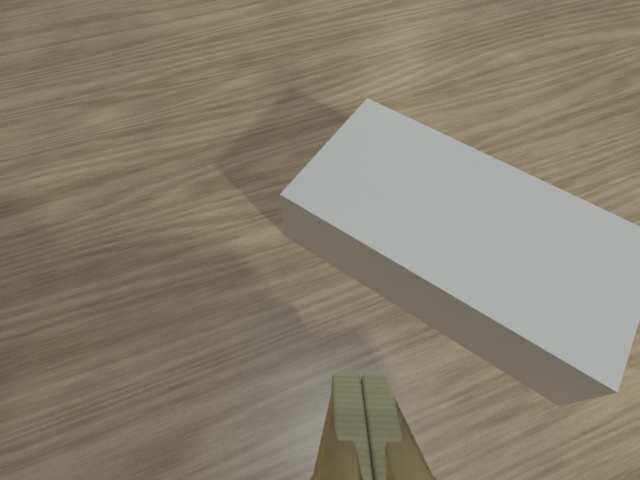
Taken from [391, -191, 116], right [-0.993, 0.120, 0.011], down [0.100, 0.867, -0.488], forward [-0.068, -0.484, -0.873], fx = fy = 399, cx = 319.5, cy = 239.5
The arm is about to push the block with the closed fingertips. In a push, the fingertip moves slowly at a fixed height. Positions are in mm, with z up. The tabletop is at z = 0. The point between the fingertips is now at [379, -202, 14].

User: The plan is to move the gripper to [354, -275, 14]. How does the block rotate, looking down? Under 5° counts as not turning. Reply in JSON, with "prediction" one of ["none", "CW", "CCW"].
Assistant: {"prediction": "CW"}

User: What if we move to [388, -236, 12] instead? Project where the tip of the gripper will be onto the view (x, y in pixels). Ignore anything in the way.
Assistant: [306, 281]
